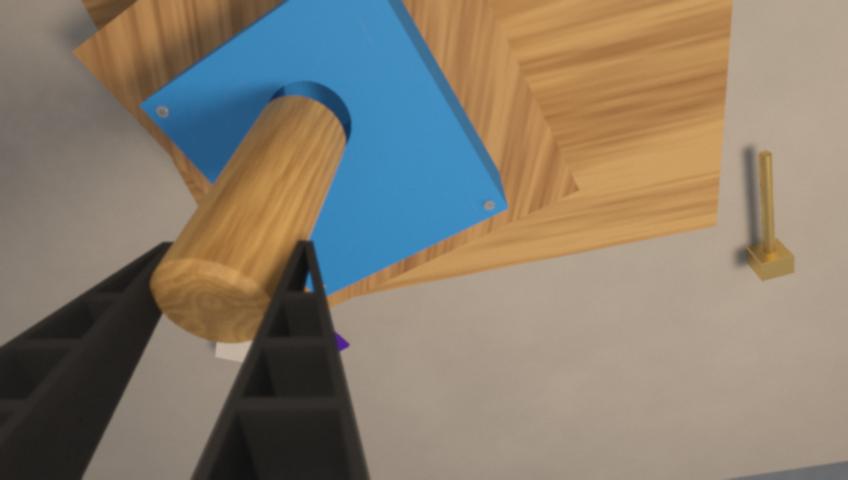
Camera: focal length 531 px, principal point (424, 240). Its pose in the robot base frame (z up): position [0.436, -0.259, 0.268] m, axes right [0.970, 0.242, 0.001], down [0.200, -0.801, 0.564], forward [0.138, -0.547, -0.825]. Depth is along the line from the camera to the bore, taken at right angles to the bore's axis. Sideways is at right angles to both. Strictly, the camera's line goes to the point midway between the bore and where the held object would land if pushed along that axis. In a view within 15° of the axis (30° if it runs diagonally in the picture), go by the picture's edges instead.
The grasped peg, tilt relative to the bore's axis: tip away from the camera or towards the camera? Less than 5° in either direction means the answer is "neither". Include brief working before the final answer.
Tip at (304, 132)
50 mm back along its center line: (249, 235)
If it were straight, that would be at (266, 212)
The difference has a component of 29.4 px away from the camera
At about 3.22 px/mm, that's 29.4 / 3.22 = 9.1 mm
Its rear end leans asin(9.1 / 50) = 10° that way, so its tip points towards the camera
Answer: Towards
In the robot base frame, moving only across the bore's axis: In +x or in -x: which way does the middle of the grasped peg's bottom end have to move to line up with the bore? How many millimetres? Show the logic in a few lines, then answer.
Move right ≈ 0.2 mm, along [0.96, -0.27, 0.00]
Move away from the camera ≈ -0.1 mm, along [-0.27, -0.96, 0.00]
x: 0.2 × 0.96 + -0.1 × -0.27 = 0.2 mm
Answer: 0.2 mm +x
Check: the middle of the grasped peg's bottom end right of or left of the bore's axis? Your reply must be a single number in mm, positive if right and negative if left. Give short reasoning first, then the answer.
Tip at (304, 132), bore at (309, 122)
Gap along the axis ≈ 8.0 mm
Pushed straight in, it lands at (308, 122)
Its miss has a component of 0.6 px left
Scale that way ≈ 3.09 px/mm
Offset = 0.6 / 3.09 = 0.2 mm
Answer: -0.2
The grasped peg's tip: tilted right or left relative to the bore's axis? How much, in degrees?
2° right
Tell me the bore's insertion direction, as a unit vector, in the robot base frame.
[0.00, 0.00, -1.00]
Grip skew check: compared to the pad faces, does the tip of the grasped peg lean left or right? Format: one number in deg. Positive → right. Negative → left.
+7
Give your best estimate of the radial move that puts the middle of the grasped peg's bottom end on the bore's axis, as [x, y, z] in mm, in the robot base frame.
[0.2, 0.1, 0.0]
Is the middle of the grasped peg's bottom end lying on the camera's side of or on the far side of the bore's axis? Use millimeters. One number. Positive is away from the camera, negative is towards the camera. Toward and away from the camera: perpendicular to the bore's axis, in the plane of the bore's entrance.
+0.1
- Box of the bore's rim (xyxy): [266, 81, 351, 161]
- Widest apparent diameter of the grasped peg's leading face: 78 px
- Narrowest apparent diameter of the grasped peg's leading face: 60 px
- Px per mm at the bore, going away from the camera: 2.7
